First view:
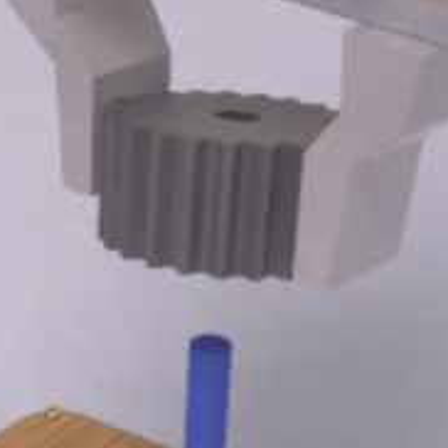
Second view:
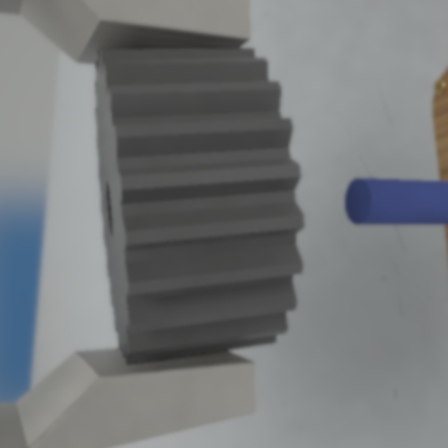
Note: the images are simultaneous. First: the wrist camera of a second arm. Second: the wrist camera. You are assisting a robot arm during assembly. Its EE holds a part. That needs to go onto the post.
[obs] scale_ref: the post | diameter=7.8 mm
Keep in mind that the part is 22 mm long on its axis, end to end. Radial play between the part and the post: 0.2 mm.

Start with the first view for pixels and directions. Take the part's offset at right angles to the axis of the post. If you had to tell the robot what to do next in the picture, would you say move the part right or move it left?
I'd say move it left.

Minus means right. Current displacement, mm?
-1.9 mm

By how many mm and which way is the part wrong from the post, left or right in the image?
1.9 mm right

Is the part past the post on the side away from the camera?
Yes

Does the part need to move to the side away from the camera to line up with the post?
No

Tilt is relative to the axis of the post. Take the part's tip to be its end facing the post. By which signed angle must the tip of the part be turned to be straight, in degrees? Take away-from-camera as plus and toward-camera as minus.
+9°

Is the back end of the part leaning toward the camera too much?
No
